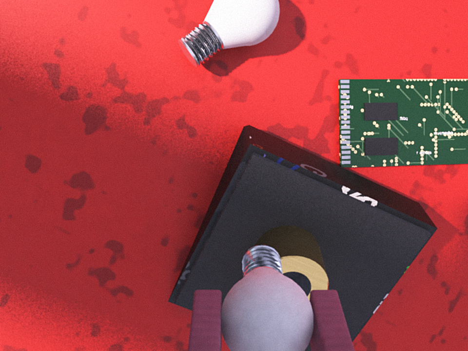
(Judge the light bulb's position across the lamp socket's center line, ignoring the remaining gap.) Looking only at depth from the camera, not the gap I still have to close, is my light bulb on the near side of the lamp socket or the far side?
It's on the near side.

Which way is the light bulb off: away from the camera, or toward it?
toward

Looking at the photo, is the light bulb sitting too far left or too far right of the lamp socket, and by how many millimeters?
Too far left, 8.5 mm

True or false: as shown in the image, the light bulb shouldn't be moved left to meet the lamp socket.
True

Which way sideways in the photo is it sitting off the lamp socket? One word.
left
